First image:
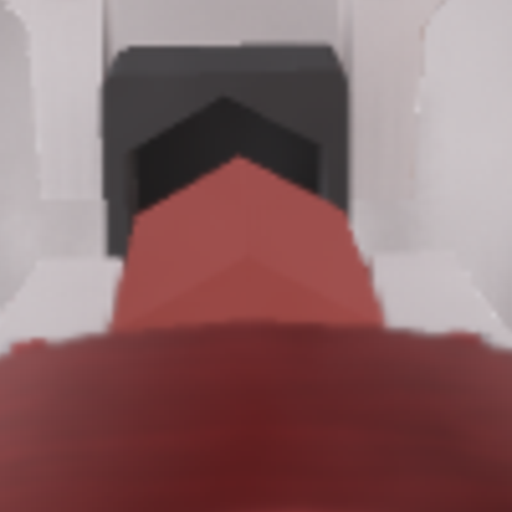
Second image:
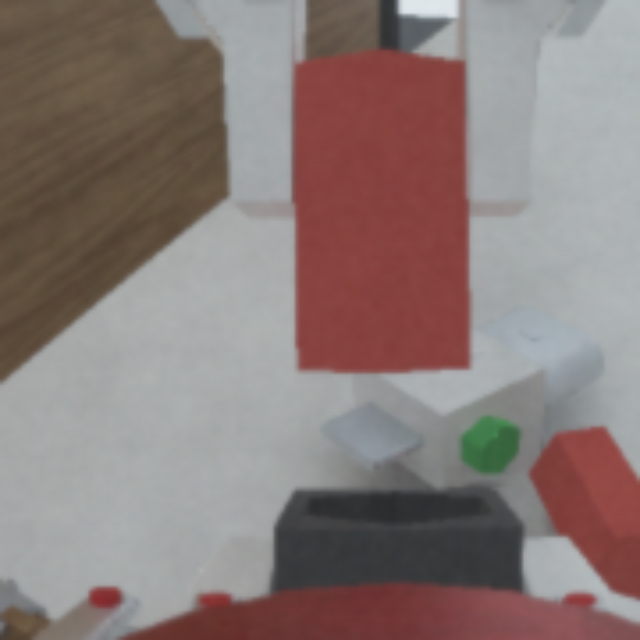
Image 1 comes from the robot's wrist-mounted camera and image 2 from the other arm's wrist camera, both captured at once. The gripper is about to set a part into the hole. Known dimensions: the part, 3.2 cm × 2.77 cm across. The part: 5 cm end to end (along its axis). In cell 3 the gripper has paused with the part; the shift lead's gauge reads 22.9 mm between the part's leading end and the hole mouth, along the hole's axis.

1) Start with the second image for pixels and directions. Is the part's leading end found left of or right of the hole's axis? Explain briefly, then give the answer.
Tip at (383, 367), hole at (396, 506)
Gap along the axis ≈ 22.9 mm
Pushed straight in, it lands at (384, 503)
Its miss has a component of 12.5 px left
Scale that way ≈ 6.07 px/mm
Offset = 12.5 / 6.07 = 2.1 mm
Answer: left

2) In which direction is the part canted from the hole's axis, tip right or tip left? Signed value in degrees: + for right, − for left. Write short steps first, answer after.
Tip at (383, 367)
30 mm back along its center line: (381, 186)
If it were straight, that would be at (383, 187)
The difference has a component of 2.2 px left
At about 5.97 px/mm, that's 2.2 / 5.97 = 0.4 mm
Its tail end leans asin(0.4 / 30) = 1° that way, so its tip points right
Answer: 1

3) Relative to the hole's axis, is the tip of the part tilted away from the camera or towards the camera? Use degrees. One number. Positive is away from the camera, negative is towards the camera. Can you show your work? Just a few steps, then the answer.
If it were straight, the part would be seen about 89° from end-on
It's seen about 86° from end-on
Its tail end leans 89 - 86 = 3° towards the camera, so its tip points away from the camera
Answer: 3
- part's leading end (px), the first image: (241, 272)
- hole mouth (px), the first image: (227, 207)
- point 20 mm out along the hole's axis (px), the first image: (226, 247)
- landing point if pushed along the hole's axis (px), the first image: (241, 224)
